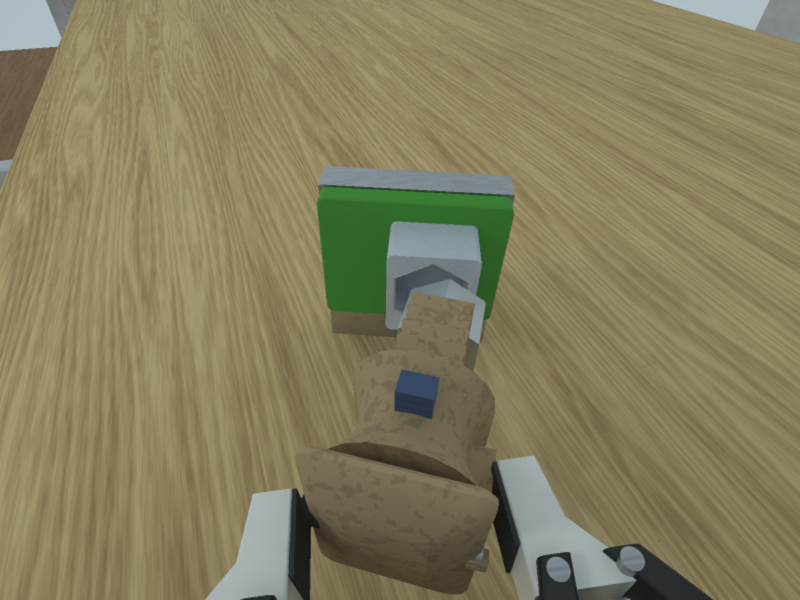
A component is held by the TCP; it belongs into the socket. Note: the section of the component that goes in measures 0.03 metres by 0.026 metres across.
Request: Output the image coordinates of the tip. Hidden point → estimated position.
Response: (446, 309)

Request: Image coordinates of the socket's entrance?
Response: (430, 297)

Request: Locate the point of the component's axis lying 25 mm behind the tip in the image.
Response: (433, 362)

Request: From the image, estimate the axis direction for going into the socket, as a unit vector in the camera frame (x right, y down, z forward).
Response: [0.07, -0.68, 0.73]

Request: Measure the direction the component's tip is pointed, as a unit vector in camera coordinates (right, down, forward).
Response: [0.25, -0.66, 0.71]

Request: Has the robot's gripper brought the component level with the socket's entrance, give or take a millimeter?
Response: No

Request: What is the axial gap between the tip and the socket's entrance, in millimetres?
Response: 10.0

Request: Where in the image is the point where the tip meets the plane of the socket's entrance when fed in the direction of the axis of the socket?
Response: (446, 290)

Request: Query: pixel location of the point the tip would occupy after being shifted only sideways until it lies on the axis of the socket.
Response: (430, 316)

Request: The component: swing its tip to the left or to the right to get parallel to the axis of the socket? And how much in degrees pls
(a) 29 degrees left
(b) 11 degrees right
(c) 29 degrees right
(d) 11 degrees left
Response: d

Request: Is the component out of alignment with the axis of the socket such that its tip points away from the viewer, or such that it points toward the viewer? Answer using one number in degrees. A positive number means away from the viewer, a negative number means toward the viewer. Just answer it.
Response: 1

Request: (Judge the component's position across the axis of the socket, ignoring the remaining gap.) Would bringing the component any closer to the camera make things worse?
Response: Yes
